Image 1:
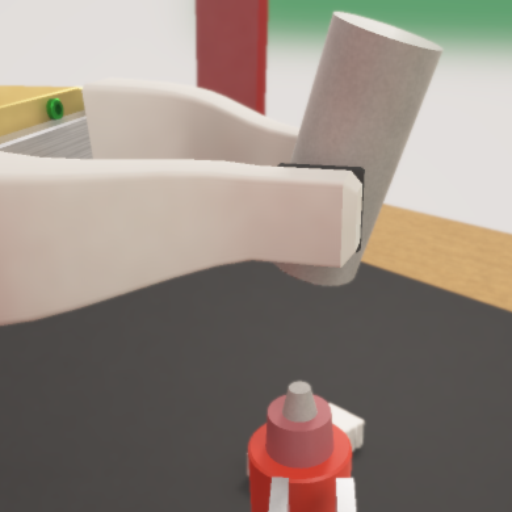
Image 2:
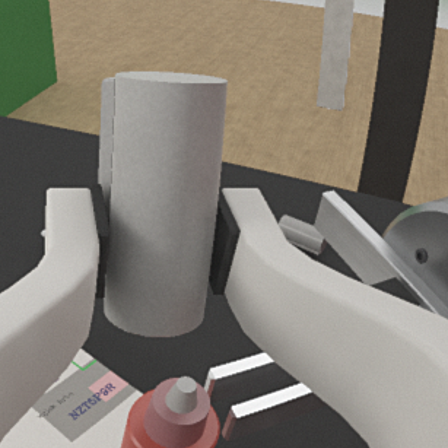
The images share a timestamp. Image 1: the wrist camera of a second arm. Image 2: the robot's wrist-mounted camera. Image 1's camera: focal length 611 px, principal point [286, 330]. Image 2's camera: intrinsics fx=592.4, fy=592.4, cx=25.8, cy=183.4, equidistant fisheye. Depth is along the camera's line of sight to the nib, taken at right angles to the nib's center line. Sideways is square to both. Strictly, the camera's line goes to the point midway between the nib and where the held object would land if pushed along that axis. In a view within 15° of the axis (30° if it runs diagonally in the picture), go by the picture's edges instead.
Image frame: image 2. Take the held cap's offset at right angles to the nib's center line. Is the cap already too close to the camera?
Yes
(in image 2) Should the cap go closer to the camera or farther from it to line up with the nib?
Farther
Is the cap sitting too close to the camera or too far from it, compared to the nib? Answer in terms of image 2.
Too close
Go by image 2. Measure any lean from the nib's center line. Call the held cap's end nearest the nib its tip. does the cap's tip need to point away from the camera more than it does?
yes
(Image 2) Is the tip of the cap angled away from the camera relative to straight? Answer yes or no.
no
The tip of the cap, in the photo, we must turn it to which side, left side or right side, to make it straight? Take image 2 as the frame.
left
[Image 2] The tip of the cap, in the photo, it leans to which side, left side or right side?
right
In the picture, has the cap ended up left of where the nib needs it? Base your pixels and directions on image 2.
Yes
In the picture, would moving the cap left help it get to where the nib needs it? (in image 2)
No
